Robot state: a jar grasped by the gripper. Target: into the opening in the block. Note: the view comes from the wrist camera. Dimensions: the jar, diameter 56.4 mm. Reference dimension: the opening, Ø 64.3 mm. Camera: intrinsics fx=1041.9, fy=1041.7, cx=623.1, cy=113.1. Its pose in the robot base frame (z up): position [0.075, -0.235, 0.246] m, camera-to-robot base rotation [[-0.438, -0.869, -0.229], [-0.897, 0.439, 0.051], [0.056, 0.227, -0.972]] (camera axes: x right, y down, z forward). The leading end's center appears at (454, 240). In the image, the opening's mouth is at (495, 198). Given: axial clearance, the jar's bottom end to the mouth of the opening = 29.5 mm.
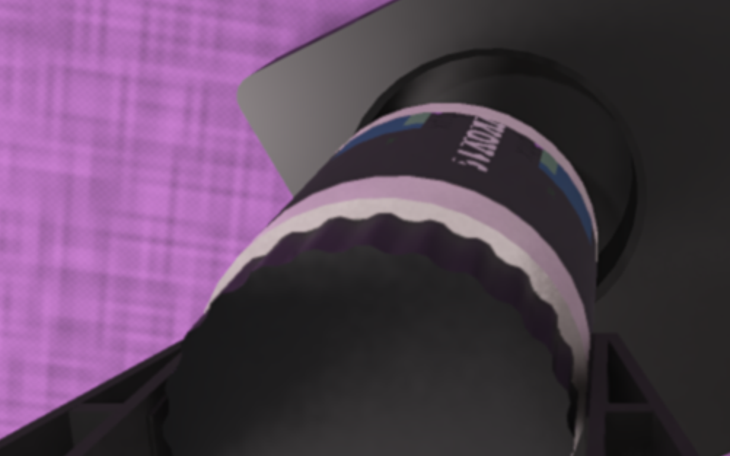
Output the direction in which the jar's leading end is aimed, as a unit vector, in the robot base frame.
[-0.01, -0.06, -1.00]

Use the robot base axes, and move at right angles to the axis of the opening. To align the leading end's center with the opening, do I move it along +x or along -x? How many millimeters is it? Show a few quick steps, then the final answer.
Move right ≈ 6.2 mm, along [-0.66, -0.75, 0.00]
Move to the far side ≈ -0.6 mm, along [-0.75, 0.66, 0.00]
x: 6.2 × -0.66 + -0.6 × -0.75 = -3.6 mm
Answer: -x, 3.6 mm

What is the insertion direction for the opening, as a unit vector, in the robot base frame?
[0.00, 0.00, -1.00]

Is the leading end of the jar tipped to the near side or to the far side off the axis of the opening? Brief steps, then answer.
If it were straight, the jar would be seen about 21° from end-on
It's seen about 23° from end-on
Its rear end leans 23 - 21 = 2° to the far side, so its leading end points to the near side
Answer: Near side

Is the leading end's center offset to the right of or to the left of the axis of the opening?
Left

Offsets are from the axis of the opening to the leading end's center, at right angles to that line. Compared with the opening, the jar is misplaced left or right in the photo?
Left

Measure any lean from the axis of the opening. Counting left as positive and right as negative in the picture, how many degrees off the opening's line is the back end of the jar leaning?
3°

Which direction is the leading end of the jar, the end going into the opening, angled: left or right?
right

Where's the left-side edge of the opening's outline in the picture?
(353, 164)

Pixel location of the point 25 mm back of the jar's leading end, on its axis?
(431, 292)

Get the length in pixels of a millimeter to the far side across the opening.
4.3

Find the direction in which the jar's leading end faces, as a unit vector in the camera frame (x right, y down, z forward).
[0.00, -0.25, 0.97]

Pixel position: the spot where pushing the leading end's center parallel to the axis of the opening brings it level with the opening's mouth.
(467, 194)
